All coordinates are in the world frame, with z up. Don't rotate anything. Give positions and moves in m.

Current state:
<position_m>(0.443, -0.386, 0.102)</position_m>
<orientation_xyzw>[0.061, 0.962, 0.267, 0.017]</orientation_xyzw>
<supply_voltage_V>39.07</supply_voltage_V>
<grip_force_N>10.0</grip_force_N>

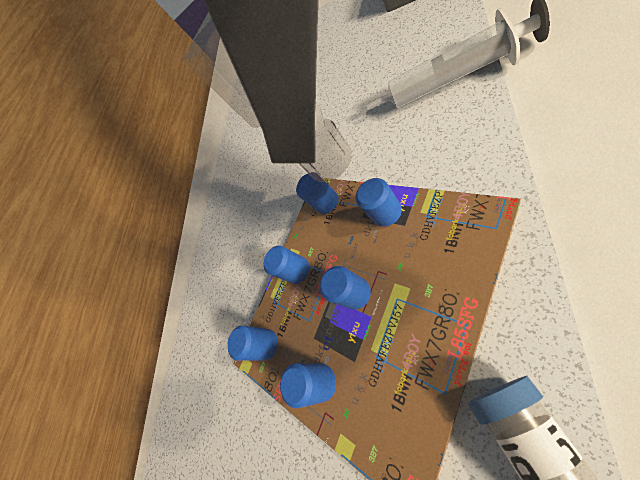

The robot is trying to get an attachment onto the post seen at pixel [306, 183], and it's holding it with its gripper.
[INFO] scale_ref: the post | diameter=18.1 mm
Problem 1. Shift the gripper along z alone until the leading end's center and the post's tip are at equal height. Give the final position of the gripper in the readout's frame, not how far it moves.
(0.443, -0.386, 0.095)
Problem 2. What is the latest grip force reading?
10.0 N
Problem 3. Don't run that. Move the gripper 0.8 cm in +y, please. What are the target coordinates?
(0.443, -0.378, 0.102)
